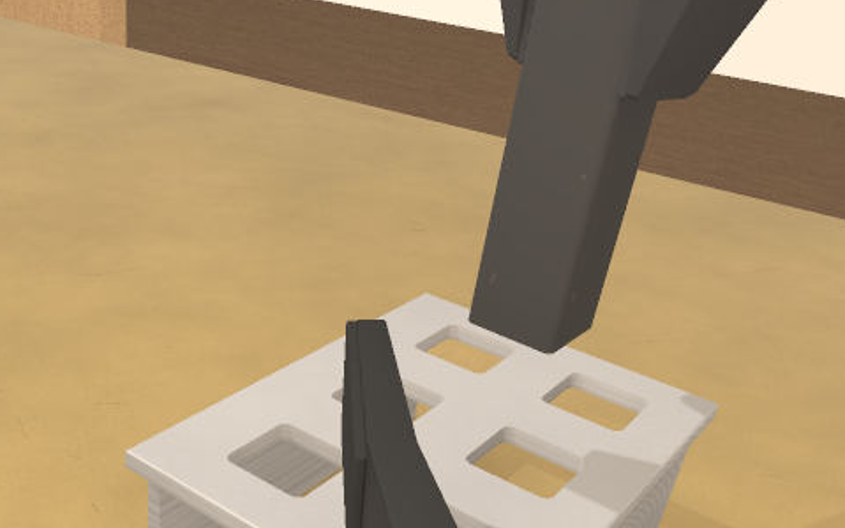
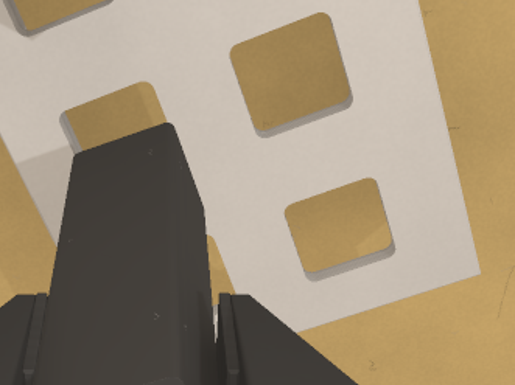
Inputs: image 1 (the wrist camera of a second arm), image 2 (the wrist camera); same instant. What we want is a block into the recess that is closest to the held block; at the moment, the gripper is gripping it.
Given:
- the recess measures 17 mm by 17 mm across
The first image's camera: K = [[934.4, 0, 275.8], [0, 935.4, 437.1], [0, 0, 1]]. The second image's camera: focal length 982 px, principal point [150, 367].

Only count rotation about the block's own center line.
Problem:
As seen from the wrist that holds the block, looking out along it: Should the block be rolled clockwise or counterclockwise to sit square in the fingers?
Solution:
clockwise
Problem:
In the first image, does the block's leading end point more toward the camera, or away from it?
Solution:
away
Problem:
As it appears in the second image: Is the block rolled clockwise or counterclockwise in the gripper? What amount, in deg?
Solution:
counterclockwise, 20°
